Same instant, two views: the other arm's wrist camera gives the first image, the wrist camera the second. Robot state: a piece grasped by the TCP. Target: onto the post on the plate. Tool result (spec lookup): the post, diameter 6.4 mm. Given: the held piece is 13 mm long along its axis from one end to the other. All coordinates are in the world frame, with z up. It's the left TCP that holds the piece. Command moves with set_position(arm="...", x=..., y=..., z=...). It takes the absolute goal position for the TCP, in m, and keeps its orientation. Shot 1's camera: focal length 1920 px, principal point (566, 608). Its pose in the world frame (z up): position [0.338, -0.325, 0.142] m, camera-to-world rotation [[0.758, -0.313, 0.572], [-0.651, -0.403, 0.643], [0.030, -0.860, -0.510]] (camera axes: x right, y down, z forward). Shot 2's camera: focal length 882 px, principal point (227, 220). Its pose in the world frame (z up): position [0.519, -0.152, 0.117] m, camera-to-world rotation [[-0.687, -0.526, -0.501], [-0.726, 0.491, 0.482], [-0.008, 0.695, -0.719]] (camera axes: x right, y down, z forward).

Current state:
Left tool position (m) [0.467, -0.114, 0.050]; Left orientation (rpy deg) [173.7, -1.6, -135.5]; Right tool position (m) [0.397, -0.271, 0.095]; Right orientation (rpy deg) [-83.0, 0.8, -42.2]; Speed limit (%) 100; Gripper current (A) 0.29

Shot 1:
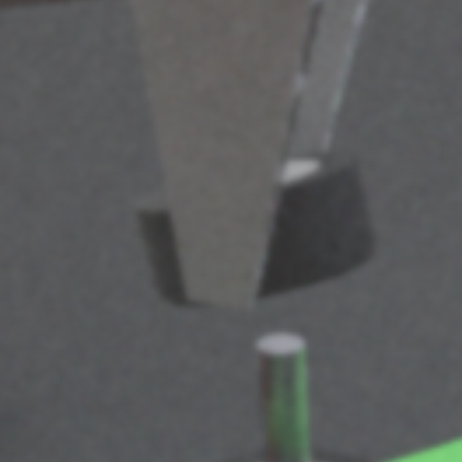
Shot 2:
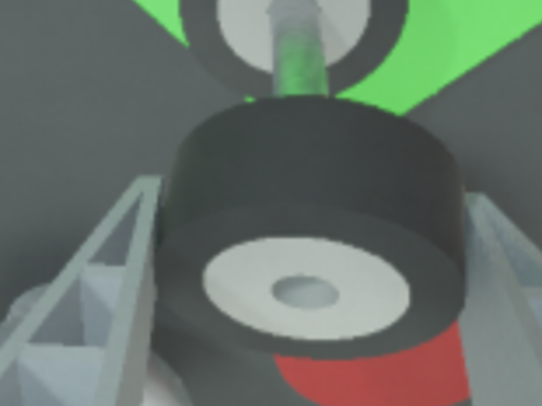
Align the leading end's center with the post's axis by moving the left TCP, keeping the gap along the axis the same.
set_position(arm="left", x=0.468, y=-0.114, z=0.050)

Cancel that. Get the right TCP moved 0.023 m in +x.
set_position(arm="right", x=0.420, y=-0.271, z=0.095)

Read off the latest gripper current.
0.29 A
